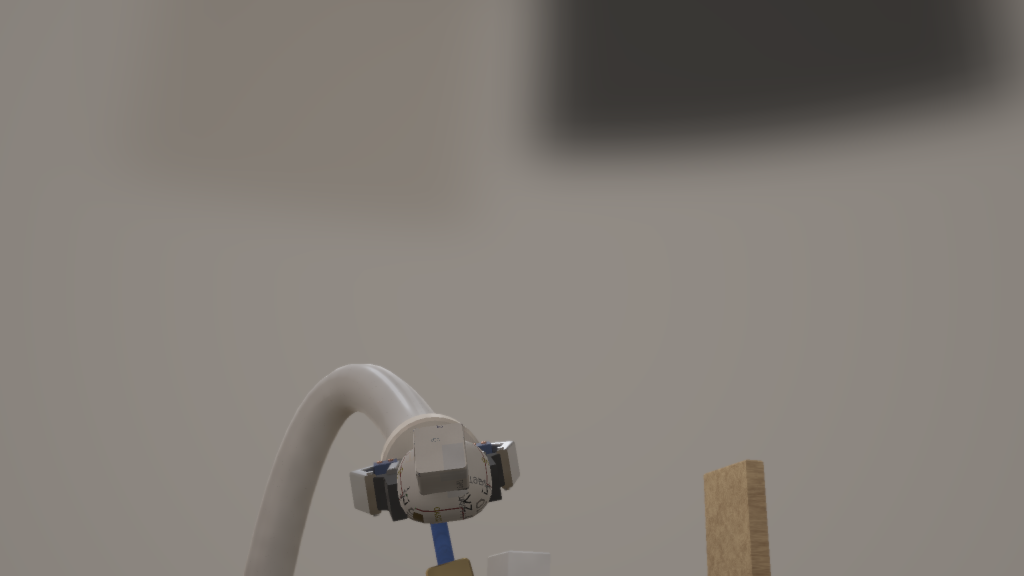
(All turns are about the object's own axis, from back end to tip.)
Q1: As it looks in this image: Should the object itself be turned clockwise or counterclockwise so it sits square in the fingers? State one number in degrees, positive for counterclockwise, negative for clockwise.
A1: 5

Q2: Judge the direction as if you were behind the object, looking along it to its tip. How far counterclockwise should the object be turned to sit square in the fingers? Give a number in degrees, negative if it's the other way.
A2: -5

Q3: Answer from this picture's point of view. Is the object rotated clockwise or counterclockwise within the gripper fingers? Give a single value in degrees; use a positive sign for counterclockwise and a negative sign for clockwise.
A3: -5

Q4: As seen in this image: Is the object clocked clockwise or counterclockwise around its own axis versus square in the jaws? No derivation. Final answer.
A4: clockwise
